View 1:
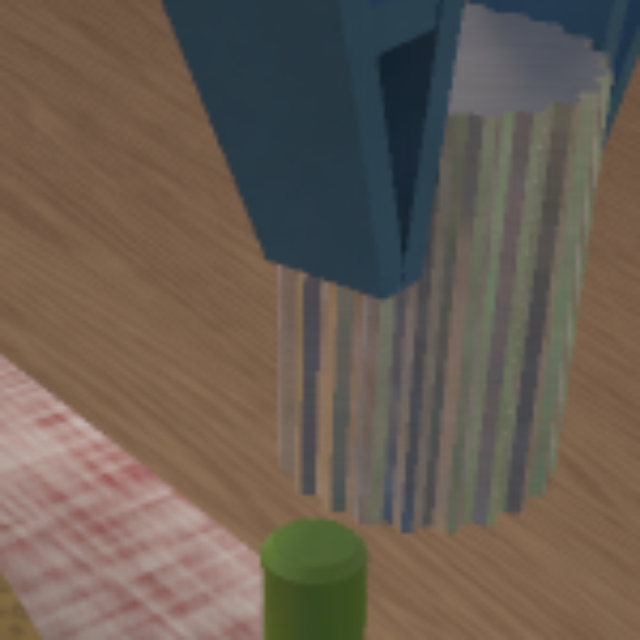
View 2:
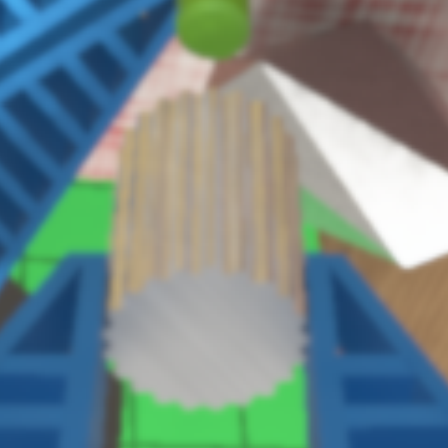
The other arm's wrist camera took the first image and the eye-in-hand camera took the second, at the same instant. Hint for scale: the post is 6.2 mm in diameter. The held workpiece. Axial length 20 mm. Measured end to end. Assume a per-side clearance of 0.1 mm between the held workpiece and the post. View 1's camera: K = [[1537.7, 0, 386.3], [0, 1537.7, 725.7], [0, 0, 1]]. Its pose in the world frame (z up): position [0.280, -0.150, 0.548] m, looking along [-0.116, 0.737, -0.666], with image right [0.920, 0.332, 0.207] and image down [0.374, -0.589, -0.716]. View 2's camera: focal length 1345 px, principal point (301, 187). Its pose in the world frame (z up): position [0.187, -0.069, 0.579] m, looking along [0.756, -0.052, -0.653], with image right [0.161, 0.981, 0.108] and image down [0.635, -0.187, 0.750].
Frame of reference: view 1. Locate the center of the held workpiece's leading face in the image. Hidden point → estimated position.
(416, 453)

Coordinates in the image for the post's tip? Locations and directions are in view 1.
(314, 541)

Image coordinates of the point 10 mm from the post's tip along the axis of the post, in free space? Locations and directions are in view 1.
(315, 387)

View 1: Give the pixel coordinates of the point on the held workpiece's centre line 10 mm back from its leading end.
(429, 273)

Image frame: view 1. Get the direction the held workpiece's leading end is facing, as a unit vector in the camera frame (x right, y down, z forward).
[-0.05, 0.74, 0.67]

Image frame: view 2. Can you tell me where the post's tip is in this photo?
(212, 34)

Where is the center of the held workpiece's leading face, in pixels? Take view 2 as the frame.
(208, 159)

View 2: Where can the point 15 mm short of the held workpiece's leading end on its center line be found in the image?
(206, 290)

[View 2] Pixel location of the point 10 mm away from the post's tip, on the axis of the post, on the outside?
(210, 107)

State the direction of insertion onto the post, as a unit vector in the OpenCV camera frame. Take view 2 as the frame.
[-0.03, -0.64, 0.77]

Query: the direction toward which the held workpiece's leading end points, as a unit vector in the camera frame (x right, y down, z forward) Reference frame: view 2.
[-0.05, -0.65, 0.76]

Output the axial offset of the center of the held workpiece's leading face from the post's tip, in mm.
8.4

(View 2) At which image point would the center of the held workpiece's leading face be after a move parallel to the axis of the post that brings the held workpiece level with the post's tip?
(210, 98)

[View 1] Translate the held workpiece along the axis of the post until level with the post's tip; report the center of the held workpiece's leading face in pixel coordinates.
(408, 582)

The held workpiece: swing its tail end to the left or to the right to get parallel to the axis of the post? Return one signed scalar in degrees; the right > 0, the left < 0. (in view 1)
-1.0

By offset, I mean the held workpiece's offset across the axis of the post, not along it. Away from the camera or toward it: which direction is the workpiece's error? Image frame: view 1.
Toward the camera.

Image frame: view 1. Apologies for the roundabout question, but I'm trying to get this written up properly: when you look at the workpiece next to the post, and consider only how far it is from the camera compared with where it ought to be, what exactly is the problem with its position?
It's too close to the camera

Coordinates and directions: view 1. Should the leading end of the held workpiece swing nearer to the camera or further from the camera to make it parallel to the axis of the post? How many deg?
0.4° further

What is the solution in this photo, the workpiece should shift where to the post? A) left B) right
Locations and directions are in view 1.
A

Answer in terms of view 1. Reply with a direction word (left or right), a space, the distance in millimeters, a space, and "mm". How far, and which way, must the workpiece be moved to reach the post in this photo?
left 5.4 mm
